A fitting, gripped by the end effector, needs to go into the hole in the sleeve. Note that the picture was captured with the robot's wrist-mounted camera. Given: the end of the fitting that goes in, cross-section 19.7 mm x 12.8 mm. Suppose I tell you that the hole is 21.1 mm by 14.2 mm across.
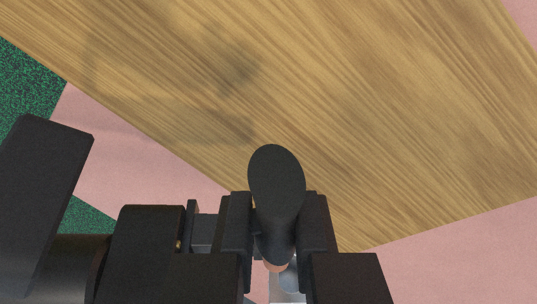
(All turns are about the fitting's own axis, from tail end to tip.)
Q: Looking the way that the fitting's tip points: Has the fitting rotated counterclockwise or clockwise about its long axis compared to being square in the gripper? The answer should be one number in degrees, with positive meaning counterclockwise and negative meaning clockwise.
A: 12
